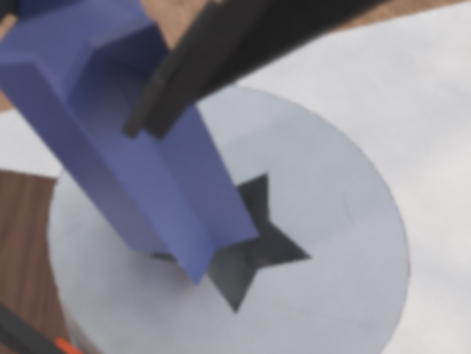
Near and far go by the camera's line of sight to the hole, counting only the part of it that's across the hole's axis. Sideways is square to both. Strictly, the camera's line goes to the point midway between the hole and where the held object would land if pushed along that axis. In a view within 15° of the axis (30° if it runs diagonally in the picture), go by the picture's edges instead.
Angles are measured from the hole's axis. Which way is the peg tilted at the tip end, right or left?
Right
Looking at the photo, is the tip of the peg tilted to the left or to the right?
To the right.
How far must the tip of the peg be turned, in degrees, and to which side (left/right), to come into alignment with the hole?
18 degrees, left
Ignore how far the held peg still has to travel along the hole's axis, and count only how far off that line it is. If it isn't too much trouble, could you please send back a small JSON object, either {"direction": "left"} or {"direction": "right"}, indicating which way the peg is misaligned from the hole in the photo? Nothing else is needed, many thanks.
{"direction": "left"}
